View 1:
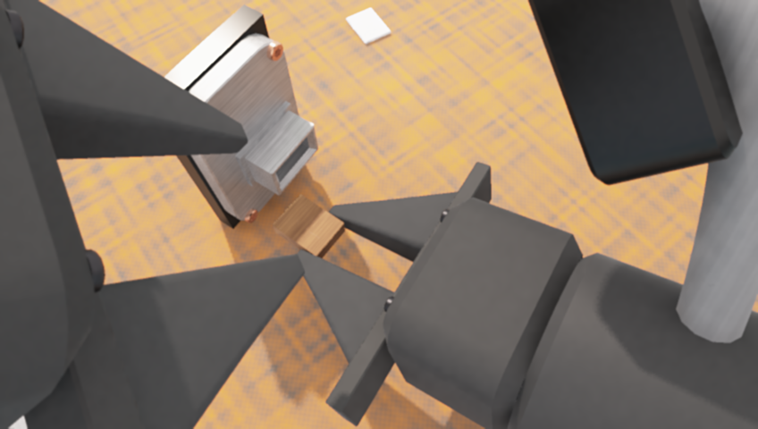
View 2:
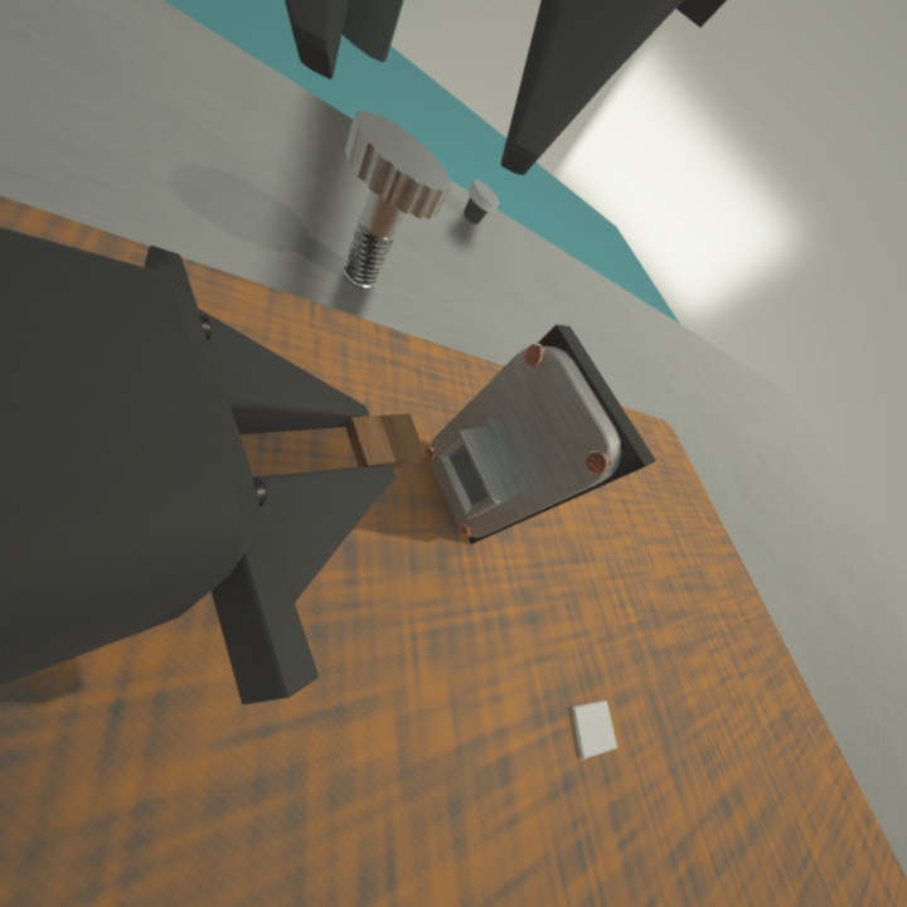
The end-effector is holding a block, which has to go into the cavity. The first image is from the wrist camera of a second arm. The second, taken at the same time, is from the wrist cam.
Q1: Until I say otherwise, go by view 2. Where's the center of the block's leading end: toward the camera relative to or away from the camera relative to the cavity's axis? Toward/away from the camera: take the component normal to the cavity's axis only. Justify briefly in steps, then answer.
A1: View 2: leading end at (414, 438), cavity at (463, 476)
View 1: leading end at (287, 213), cavity at (296, 160)
Let g be the gap along the axis, d the offset away from view 2's camera, and s the offset downward in view 2
s ≈ -16.7 mm
In view 2 it looks 12.7 mm out along the axis: 0.76 g + 0.65 d + 0.06 s = 12.7
In view 1 it looks 19.4 mm across the axis (down is positive): 0.66 d - 0.75 s = 19.4
Solving: g = 9.1 mm, d = 10.4 mm
=> Away

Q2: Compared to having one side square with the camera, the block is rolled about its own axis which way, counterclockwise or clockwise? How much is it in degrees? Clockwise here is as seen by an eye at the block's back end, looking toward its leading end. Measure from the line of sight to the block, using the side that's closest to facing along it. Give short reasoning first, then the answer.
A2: Across its leading end, its midline runs from (406, 418) to (422, 460)
Square to the camera, that would run from (411, 415) to (417, 462)
So it's rolled about 24° counterclockwise
=> Counterclockwise, 24°

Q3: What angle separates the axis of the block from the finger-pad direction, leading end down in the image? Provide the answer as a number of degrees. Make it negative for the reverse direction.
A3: 4

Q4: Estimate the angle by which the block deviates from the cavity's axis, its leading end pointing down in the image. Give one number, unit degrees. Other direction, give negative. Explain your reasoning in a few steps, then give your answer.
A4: Leading end at (414, 438)
20 mm back along its center line: (361, 445)
If it were straight, that would be at (362, 448)
The difference has a component of 3.1 px up in the image
At about 3.19 px/mm, that's 3.1 / 3.19 = 1.0 mm
Its back end leans asin(1.0 / 20) = 3° that way, so its leading end points down in the image
=> 3
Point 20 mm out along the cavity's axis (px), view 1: (337, 184)
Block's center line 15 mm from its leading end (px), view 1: (317, 233)
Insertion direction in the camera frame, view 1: [-0.84, -0.49, 0.24]
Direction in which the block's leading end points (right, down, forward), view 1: [-0.81, -0.53, 0.26]
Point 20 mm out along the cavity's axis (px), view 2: (416, 490)
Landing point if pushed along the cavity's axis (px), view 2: (434, 435)
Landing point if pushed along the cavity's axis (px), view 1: (269, 201)
